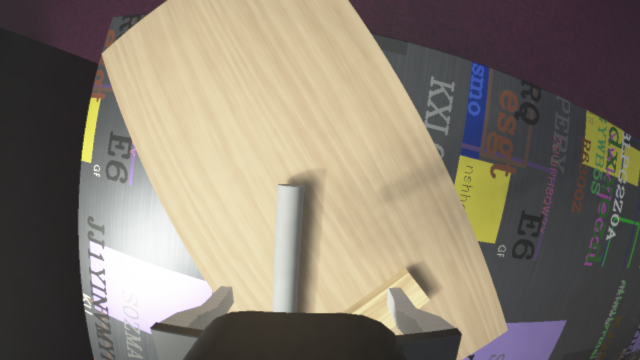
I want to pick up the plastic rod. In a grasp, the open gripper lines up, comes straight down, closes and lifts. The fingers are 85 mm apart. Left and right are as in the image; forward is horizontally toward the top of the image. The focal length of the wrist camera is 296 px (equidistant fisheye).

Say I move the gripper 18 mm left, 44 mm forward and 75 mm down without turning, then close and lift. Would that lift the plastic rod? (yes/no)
yes
